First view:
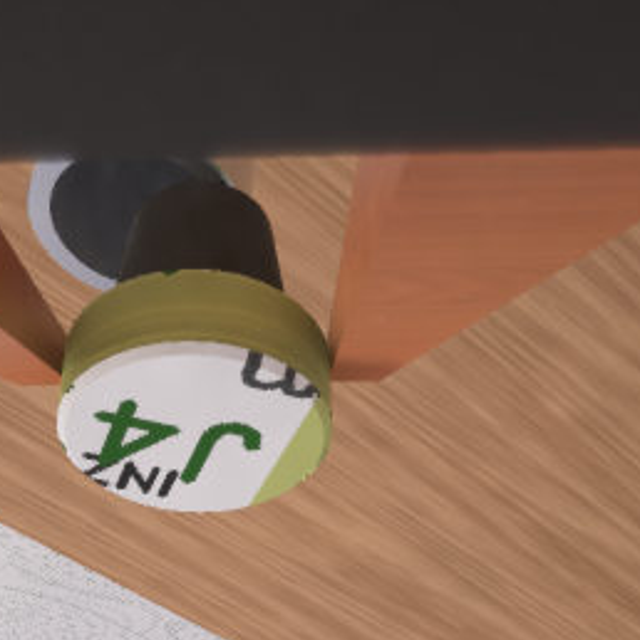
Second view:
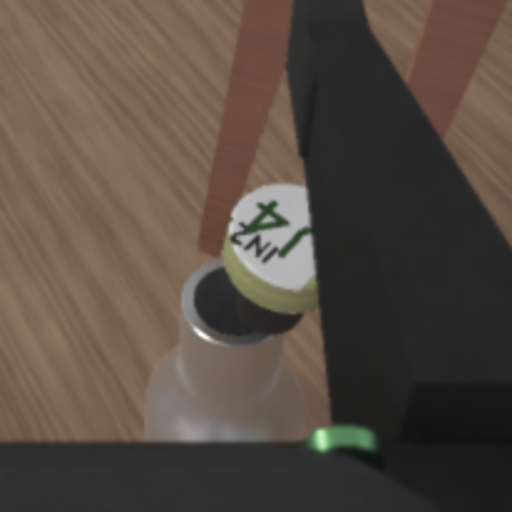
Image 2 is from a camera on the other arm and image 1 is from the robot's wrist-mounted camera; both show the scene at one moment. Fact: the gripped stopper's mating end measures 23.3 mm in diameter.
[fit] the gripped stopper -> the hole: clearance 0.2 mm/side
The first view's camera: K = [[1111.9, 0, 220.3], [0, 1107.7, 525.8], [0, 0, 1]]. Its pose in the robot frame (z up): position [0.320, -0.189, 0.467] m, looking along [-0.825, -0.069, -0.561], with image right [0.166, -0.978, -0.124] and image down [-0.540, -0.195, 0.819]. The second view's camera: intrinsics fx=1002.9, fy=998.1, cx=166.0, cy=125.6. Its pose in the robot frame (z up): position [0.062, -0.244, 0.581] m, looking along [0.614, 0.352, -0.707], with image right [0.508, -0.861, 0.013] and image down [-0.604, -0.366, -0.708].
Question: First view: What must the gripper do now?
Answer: Swing the gripped stopper's tail end 6° left, pivoting on its leading end. Move the gripped stopper 0.0093 m left and 0.0024 m to the far side. Then push it straight in.
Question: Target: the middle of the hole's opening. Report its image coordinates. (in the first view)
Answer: [135, 221]
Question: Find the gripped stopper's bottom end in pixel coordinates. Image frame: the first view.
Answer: [202, 236]
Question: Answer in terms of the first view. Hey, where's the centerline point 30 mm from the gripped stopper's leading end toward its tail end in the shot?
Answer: [195, 410]
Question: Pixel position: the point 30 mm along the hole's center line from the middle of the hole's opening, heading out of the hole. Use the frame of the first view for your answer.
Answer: [94, 384]
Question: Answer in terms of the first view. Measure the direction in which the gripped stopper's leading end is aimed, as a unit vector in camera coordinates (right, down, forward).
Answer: [0.02, -0.84, 0.54]
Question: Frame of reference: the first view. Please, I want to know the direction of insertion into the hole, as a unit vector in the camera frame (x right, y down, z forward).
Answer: [0.12, -0.82, 0.56]
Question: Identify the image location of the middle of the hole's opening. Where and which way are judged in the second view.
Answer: [235, 299]
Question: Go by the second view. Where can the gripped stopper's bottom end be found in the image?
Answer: [269, 304]
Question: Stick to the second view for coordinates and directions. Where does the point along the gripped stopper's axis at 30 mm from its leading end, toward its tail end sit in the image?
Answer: [290, 243]
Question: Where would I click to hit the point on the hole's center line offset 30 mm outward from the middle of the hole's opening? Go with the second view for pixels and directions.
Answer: [242, 232]
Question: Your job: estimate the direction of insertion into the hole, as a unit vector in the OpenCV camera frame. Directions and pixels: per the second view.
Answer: [-0.01, 0.71, 0.71]
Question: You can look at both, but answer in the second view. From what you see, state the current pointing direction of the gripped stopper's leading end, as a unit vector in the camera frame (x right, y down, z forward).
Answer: [-0.10, 0.66, 0.75]
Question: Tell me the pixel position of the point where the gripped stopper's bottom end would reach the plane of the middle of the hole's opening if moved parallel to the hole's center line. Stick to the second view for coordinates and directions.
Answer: [268, 309]
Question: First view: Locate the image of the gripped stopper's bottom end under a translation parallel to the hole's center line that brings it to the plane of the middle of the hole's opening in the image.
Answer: [204, 225]
